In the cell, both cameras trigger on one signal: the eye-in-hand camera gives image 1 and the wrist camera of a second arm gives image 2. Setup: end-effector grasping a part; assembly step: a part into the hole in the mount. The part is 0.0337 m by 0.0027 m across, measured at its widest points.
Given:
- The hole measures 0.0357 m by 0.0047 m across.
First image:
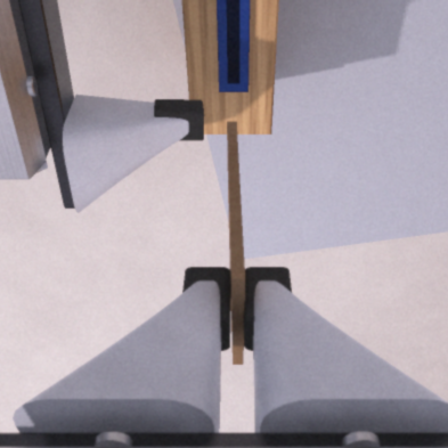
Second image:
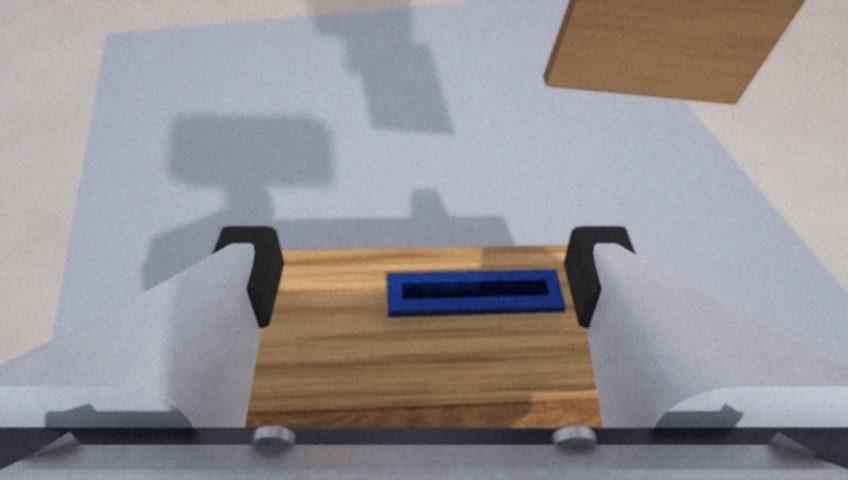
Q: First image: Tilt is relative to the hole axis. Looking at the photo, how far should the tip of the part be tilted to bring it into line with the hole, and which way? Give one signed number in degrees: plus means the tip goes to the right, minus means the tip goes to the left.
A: 3°
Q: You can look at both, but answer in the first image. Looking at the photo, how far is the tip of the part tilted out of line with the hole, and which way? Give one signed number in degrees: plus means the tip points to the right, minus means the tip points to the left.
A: -3°
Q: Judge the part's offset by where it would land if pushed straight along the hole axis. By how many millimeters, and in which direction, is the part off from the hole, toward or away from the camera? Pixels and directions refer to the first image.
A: 21 mm away from the camera
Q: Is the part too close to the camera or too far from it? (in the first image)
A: Too far
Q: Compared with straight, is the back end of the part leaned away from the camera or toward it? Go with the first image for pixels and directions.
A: Away from the camera
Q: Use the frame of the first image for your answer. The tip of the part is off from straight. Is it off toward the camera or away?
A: toward
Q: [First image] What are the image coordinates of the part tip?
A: (232, 172)
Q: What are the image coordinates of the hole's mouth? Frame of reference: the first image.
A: (233, 32)
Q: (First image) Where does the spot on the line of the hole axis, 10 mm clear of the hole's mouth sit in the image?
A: (232, 41)
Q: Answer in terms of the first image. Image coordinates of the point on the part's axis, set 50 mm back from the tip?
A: (237, 310)
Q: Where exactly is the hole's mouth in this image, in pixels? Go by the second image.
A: (475, 289)
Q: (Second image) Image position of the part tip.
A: (640, 91)
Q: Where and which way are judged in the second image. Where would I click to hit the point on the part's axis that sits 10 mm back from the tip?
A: (668, 36)
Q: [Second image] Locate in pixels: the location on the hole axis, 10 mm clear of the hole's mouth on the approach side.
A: (480, 264)
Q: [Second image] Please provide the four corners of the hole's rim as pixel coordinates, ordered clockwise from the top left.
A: (401, 283), (546, 279), (549, 295), (402, 299)
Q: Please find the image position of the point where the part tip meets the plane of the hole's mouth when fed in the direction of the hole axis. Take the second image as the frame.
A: (561, 285)
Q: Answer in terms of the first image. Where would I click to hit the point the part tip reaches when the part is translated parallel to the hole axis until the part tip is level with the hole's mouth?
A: (234, 93)
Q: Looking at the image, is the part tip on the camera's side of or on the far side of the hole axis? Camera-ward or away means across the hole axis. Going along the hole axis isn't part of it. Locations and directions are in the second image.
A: far side
